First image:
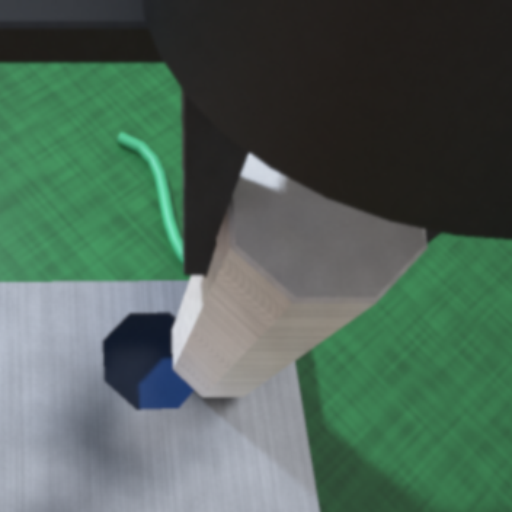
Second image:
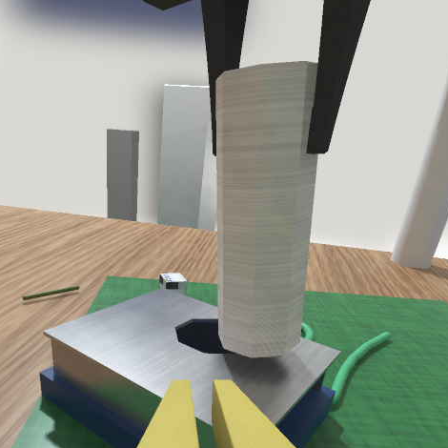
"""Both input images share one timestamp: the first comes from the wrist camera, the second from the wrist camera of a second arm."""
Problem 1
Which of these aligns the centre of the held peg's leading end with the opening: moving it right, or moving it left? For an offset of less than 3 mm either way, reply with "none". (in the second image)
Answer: Left
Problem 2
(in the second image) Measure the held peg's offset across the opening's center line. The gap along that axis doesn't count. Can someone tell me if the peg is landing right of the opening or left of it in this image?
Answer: It's landing right of it.
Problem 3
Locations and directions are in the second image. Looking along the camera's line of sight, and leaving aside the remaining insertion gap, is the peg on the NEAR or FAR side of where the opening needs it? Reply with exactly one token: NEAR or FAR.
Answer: NEAR
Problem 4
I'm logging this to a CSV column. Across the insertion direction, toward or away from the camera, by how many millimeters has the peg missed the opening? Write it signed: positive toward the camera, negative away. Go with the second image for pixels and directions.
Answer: 10.6
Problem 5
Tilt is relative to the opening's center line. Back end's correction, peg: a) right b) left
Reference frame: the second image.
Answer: a
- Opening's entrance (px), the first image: (153, 359)
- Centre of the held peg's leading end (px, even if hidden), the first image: (220, 350)
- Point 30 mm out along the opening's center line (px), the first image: (168, 333)
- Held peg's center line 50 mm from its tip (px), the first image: (249, 311)
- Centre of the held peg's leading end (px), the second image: (257, 339)
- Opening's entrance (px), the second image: (213, 334)
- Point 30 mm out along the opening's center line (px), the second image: (219, 283)
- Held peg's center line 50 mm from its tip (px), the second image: (261, 240)
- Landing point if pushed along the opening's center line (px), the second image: (255, 350)
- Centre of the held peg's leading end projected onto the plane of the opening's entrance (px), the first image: (215, 355)
